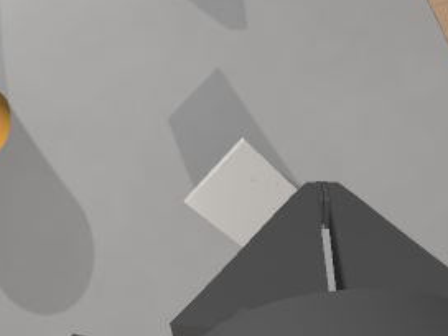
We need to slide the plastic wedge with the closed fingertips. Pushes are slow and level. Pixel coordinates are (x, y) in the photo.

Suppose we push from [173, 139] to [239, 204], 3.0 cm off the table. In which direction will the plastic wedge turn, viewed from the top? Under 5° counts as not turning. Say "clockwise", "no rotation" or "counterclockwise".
counterclockwise
